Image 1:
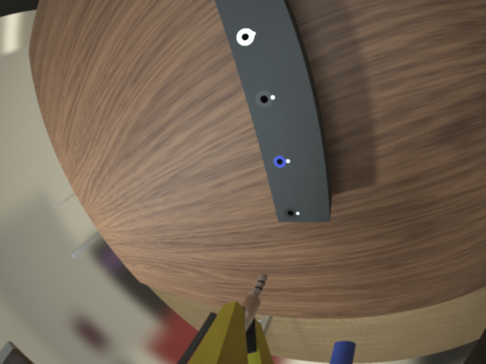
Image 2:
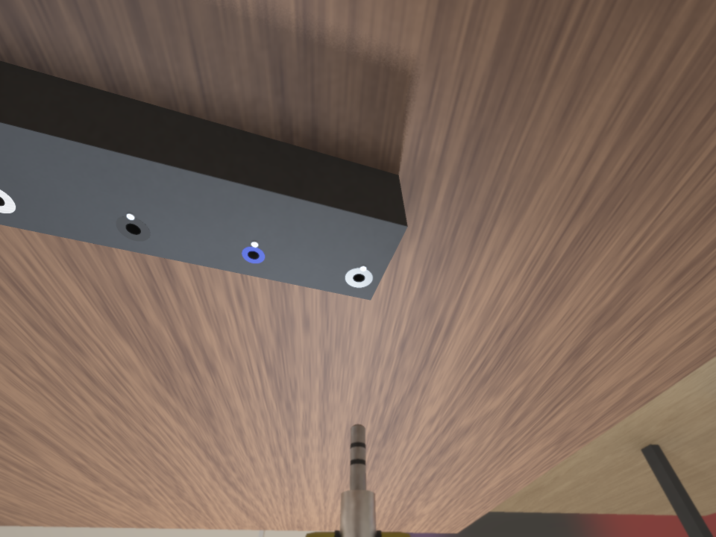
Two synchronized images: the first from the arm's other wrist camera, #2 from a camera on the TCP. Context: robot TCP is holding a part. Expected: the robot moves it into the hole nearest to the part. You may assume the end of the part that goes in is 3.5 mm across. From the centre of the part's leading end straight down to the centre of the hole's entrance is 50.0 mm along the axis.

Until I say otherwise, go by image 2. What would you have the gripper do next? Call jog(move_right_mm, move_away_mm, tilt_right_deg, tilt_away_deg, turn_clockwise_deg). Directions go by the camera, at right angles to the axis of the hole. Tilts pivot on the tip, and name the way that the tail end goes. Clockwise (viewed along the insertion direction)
jog(0.3, 0.0, 0, 0, 0)
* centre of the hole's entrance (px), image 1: (290,213)
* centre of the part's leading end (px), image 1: (264,275)
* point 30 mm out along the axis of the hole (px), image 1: (277,246)
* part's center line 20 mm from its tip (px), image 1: (247,311)
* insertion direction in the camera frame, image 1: [0.41, -0.47, 0.78]
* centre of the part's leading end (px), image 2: (358,426)
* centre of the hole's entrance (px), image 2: (358,277)
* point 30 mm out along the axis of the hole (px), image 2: (359,353)
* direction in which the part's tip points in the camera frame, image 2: [0.00, -0.69, 0.72]
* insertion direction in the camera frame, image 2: [0.00, -0.69, 0.72]
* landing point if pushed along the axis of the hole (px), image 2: (358,277)
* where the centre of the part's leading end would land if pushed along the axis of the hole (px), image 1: (290,212)
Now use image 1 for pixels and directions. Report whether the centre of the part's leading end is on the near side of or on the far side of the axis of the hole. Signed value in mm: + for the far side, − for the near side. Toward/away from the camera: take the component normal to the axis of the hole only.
0
